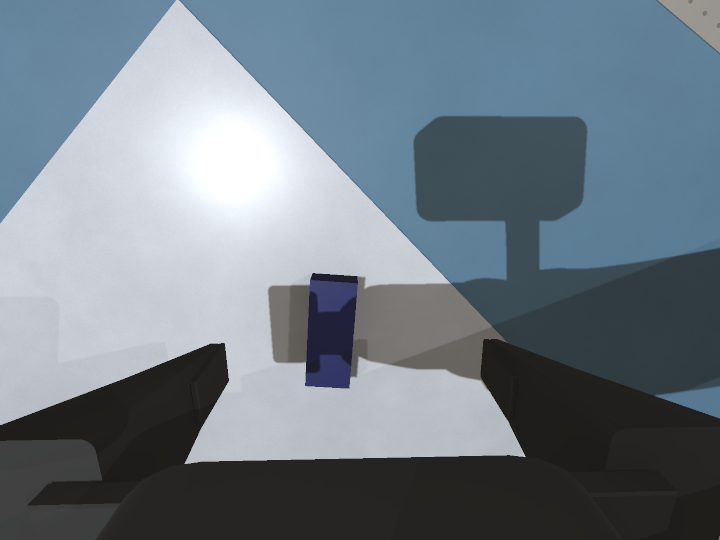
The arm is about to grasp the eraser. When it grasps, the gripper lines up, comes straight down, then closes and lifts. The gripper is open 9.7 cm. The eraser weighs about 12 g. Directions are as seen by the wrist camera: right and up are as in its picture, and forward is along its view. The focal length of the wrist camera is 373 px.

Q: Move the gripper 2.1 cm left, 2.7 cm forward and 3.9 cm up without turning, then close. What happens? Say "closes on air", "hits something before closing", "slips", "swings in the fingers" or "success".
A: closes on air

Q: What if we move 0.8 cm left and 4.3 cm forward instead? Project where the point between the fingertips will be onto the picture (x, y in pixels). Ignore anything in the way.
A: (340, 339)

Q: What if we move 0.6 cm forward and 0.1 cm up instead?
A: (355, 353)

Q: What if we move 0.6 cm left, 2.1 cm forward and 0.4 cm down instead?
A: (342, 357)

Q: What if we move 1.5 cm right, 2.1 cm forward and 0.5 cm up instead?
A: (389, 337)
